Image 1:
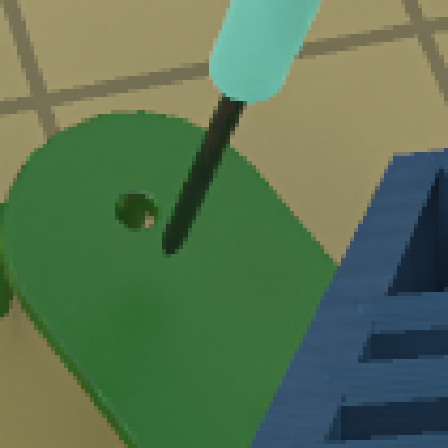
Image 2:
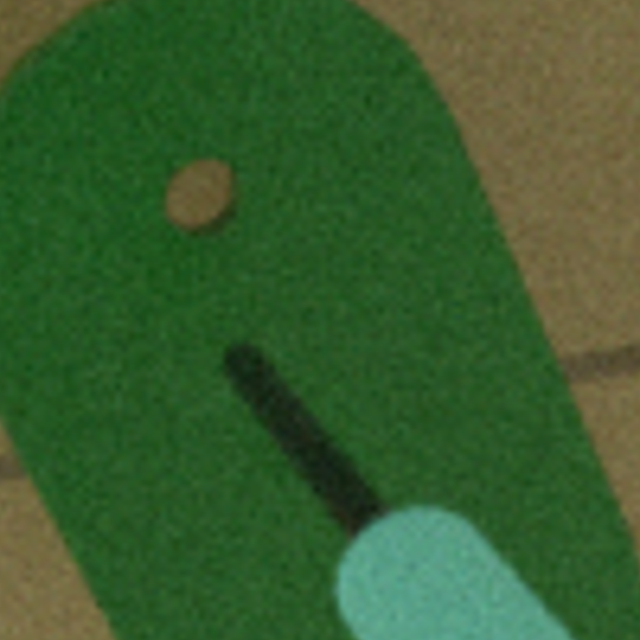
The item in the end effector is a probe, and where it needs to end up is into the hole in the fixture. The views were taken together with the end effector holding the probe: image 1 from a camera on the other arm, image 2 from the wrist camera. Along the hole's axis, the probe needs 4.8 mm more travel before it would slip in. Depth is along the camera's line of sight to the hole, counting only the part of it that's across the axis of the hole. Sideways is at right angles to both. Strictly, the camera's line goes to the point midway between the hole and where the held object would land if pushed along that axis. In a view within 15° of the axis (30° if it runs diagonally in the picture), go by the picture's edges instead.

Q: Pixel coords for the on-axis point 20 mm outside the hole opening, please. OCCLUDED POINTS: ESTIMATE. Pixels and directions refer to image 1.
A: (169, 127)

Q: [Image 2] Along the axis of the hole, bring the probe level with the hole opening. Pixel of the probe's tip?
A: (213, 326)

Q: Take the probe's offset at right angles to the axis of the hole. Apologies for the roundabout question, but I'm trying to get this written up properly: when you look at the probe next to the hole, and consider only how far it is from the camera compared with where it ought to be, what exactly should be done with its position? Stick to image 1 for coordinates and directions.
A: Move it farther from the camera

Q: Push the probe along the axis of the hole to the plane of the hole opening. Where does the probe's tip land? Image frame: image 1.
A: (158, 273)

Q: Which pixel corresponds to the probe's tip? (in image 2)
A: (230, 347)

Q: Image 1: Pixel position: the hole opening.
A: (137, 210)

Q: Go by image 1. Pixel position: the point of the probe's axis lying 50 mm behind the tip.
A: (268, 18)

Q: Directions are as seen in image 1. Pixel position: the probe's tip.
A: (166, 255)

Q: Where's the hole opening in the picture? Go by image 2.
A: (204, 199)

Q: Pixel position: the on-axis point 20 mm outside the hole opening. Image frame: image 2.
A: (278, 278)

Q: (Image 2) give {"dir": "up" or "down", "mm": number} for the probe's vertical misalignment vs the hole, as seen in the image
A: {"dir": "down", "mm": 8}
